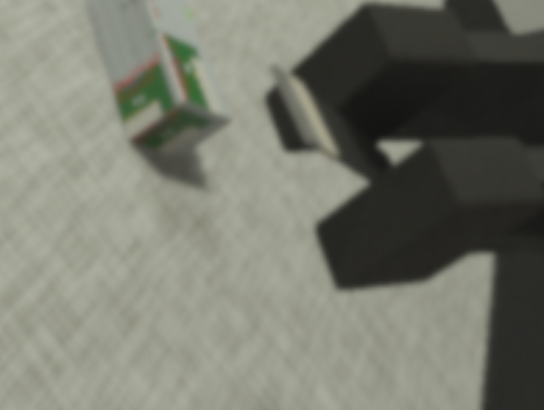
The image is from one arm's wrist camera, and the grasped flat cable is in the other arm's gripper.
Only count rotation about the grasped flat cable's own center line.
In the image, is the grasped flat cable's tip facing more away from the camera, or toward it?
Toward

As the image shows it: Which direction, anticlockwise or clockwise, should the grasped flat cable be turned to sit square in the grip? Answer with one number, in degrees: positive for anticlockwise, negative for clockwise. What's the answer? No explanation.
-4.0
